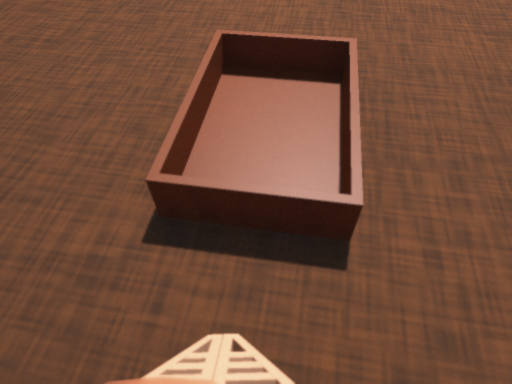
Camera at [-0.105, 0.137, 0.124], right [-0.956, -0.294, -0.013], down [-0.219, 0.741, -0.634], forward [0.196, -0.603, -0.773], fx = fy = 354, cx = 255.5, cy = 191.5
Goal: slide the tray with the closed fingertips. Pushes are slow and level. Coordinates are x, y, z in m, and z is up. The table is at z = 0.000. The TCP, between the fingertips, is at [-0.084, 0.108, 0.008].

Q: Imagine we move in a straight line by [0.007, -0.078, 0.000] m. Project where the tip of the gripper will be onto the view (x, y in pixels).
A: [268, 164]

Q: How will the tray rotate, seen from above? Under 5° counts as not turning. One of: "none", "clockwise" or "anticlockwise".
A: none

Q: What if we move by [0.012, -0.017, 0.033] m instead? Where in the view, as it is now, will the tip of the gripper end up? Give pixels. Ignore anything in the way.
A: [195, 232]
